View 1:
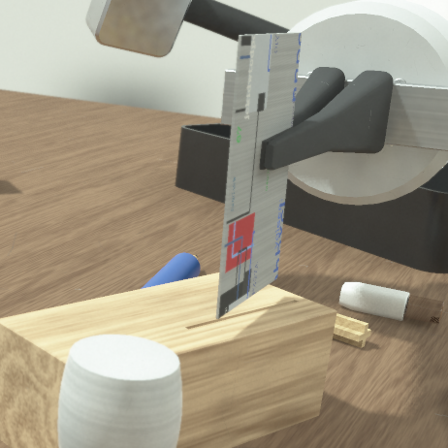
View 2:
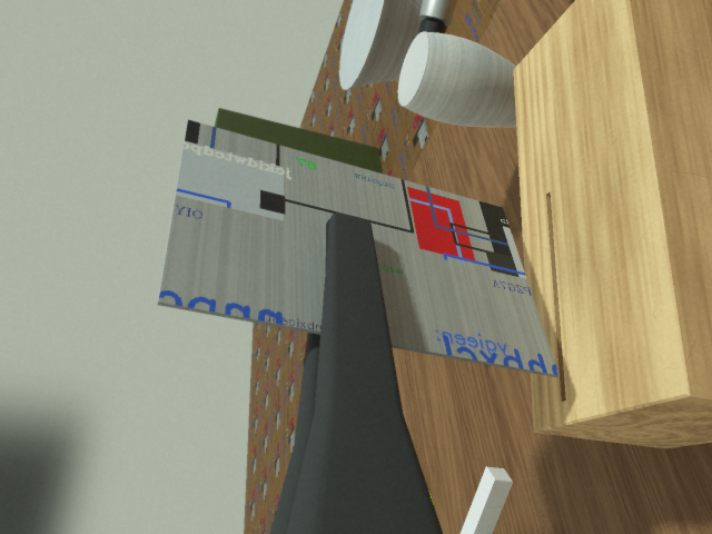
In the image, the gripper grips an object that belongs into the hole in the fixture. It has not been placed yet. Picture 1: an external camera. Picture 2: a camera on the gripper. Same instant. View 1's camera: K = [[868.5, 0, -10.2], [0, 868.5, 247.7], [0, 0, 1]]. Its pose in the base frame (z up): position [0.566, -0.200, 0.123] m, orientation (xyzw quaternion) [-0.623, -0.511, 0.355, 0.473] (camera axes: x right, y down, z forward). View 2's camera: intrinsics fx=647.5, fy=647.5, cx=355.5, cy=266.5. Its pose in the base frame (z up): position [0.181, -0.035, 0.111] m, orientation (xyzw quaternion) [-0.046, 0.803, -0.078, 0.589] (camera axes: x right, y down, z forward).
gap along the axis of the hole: 7 mm
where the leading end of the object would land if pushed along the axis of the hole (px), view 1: (246, 316)
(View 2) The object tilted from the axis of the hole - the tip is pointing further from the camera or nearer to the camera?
further
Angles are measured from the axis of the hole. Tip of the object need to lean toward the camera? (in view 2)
Yes
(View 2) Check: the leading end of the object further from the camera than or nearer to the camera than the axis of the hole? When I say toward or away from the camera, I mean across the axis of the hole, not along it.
further
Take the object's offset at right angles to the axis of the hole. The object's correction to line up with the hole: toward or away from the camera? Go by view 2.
Toward
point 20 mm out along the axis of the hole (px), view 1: (252, 257)
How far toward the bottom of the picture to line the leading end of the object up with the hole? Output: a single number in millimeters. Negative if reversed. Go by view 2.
0
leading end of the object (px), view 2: (527, 283)
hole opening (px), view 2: (555, 290)
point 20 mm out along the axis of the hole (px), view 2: (483, 275)
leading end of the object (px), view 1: (248, 297)
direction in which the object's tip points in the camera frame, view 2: [0.92, 0.21, 0.33]
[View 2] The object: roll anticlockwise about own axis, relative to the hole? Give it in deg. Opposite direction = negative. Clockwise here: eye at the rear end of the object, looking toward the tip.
20
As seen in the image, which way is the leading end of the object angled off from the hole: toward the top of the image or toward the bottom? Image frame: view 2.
bottom
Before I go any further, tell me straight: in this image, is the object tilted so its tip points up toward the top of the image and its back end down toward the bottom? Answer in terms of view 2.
No
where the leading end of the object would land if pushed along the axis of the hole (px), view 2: (550, 287)
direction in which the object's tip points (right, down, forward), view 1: [-0.01, 0.96, 0.26]
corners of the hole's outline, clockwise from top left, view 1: (186, 326), (293, 300), (297, 301), (189, 328)
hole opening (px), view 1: (244, 313)
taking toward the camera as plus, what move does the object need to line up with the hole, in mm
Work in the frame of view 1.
-2 mm
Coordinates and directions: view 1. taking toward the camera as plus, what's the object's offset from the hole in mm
+2 mm
